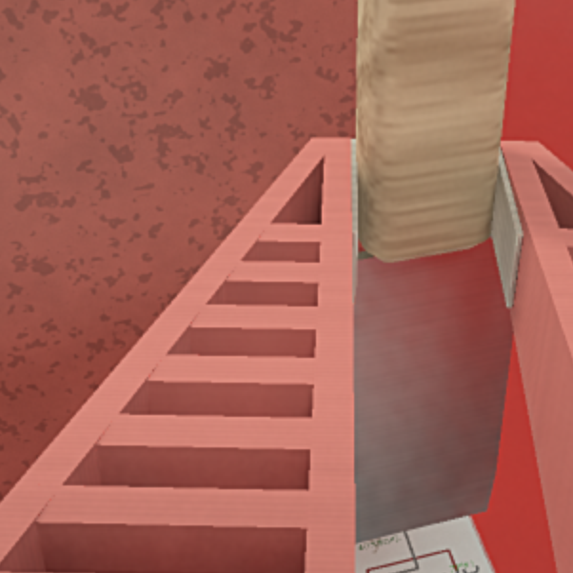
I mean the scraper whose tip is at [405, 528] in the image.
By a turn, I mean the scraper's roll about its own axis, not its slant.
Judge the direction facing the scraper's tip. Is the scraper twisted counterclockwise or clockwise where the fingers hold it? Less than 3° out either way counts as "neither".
clockwise
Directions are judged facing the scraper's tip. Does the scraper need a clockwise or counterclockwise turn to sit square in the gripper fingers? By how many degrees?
counterclockwise, 17°
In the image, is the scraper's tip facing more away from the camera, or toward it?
away
